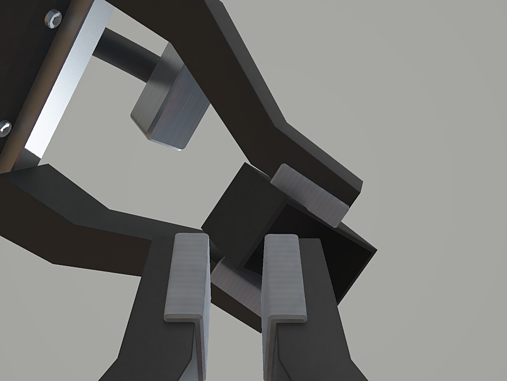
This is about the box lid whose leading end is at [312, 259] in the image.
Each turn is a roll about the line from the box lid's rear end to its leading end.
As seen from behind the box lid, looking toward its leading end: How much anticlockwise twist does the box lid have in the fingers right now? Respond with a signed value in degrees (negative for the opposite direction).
7

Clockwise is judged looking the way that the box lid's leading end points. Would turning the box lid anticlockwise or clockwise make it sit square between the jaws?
clockwise
